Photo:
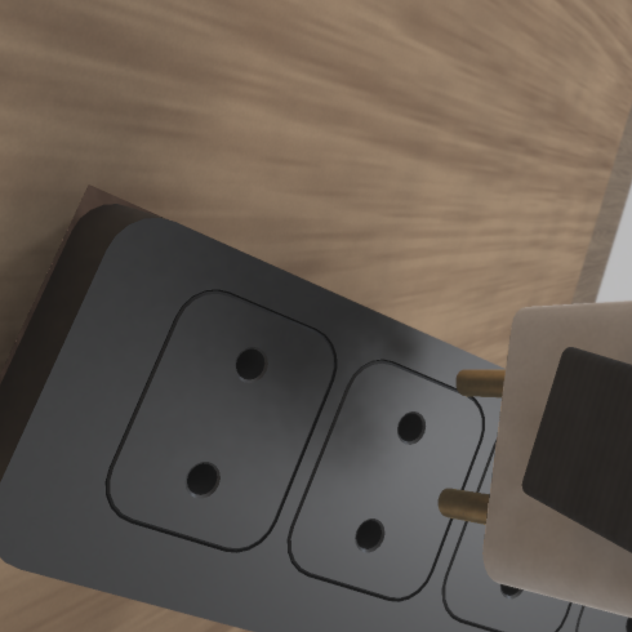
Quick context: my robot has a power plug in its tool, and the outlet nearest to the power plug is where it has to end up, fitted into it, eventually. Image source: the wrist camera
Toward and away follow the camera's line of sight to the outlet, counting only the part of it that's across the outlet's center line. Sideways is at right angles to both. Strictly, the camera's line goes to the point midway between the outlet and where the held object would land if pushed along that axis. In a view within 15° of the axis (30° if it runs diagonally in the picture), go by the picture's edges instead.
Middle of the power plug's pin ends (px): [454, 441]
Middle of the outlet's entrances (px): [391, 481]
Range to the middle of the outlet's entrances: 16.5 cm
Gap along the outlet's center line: 9.9 mm
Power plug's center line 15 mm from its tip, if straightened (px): [511, 472]
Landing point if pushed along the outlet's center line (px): [422, 423]
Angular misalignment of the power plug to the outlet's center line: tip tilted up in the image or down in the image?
Down
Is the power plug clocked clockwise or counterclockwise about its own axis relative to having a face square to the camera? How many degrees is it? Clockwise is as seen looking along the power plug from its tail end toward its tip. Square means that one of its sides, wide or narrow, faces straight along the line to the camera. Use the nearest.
Clockwise, 9°
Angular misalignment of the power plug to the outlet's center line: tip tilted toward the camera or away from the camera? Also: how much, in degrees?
Toward, 3°
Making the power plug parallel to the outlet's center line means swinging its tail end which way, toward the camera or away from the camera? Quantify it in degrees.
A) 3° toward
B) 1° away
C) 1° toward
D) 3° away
A
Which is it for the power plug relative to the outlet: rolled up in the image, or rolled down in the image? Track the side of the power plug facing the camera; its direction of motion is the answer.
Down
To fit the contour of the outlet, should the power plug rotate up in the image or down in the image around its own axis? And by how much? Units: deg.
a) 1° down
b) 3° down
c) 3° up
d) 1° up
c
